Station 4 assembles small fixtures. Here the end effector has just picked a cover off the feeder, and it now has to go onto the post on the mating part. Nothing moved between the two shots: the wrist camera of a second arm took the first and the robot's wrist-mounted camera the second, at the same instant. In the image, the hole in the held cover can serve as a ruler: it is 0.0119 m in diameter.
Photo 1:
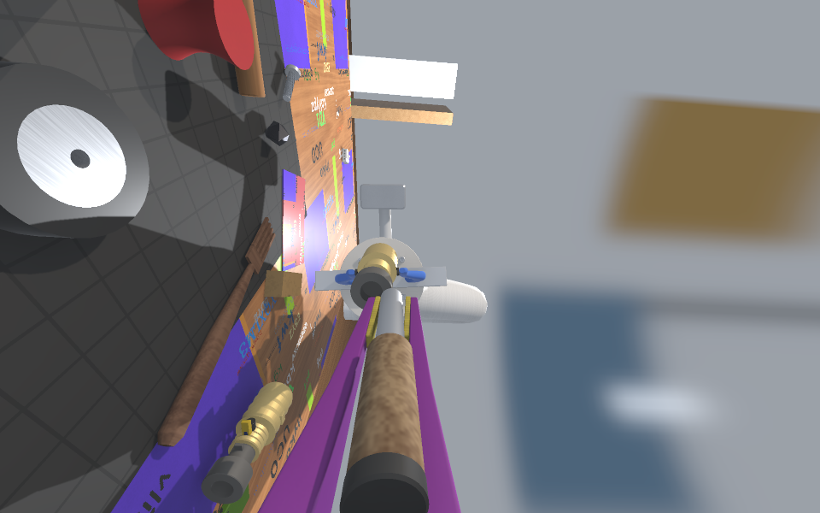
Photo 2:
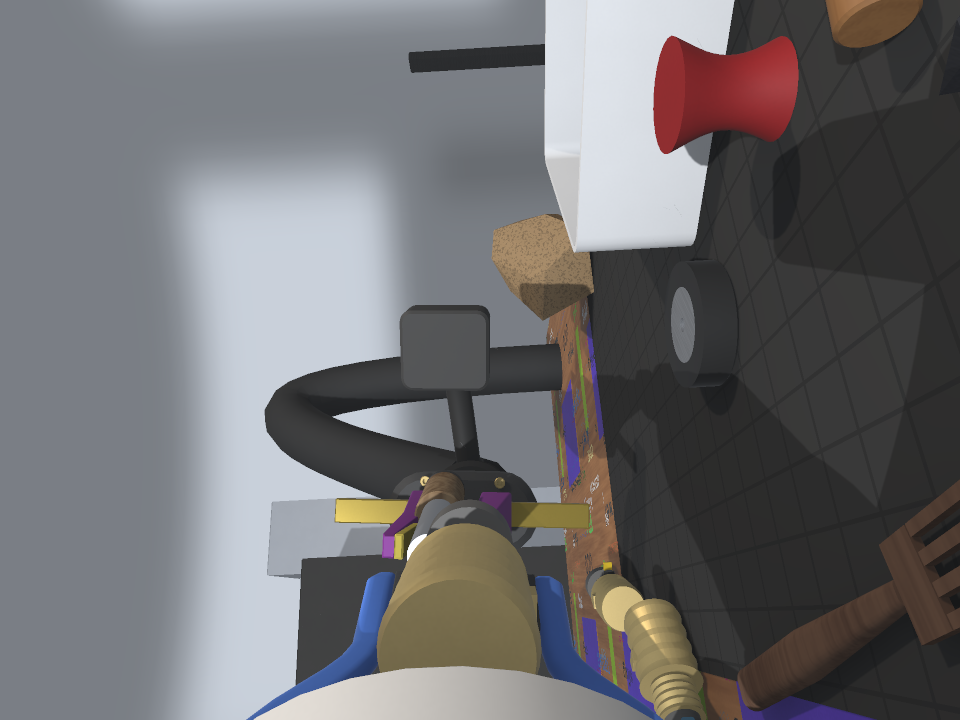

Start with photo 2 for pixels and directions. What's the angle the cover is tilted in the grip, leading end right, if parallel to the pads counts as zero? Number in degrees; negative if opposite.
+1

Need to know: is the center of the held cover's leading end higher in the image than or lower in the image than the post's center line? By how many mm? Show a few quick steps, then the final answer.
Leading end at (469, 542), post at (428, 555)
Gap along the axis ≈ 0.4 mm
Pushed straight on, it lands at (469, 541)
Its miss has a component of 14.0 px toward the top of the picture
Scale that way ≈ 3.92 px/mm
Offset = 14.0 / 3.92 = 3.6 mm
So: 3.6 mm higher

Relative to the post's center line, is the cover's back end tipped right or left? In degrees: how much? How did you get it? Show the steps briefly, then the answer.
Leading end at (469, 542)
50 mm back along its center line: (462, 612)
If it were straight, that would be at (469, 611)
The difference has a component of 6.6 px left
At about 5.6 px/mm, that's 6.6 / 5.6 = 1.2 mm
Its back end leans asin(1.2 / 50) = 1° that way, so its leading end points right
So: 1° left
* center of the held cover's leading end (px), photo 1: (371, 292)
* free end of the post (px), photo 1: (391, 298)
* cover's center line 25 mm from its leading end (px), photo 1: (375, 276)
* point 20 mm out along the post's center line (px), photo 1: (391, 285)
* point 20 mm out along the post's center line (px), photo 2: (423, 579)
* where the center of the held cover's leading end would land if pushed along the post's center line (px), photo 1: (371, 292)
